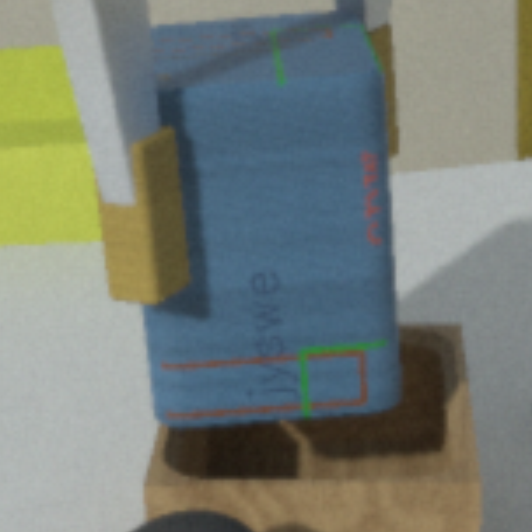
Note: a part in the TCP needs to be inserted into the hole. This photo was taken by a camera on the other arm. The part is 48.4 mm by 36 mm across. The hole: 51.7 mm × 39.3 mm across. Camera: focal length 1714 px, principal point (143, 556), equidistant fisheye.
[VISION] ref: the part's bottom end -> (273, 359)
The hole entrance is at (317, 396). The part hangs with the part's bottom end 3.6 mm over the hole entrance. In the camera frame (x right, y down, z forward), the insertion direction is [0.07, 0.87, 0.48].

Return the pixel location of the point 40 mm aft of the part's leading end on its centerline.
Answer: (252, 107)
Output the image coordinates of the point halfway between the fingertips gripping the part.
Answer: (270, 217)
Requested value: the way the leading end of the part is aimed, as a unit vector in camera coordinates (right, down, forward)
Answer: [0.10, 0.88, 0.47]
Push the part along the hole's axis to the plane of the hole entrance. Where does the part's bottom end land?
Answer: (274, 380)
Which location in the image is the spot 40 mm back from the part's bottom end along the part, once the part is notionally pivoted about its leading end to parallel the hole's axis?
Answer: (260, 108)
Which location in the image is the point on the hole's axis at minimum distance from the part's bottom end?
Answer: (316, 374)
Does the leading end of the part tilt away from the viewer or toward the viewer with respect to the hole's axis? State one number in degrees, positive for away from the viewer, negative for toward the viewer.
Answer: -0.6
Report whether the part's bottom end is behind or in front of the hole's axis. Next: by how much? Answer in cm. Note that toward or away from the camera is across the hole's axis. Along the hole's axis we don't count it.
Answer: behind, 0.68 cm
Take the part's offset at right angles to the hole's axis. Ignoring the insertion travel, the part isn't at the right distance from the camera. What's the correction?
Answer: Bring it closer to the camera.
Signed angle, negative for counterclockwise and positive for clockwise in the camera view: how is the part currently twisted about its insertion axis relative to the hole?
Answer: -4.8°
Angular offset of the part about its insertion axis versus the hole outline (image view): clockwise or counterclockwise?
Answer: counterclockwise
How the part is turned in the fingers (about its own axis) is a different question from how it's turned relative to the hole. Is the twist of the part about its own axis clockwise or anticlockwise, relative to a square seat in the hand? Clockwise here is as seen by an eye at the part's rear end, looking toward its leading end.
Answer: anticlockwise
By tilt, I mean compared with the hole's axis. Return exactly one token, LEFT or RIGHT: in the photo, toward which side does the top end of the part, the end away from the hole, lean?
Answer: LEFT
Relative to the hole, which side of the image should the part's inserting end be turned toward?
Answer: Left
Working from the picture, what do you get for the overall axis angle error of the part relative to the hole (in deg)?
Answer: 1.8 deg
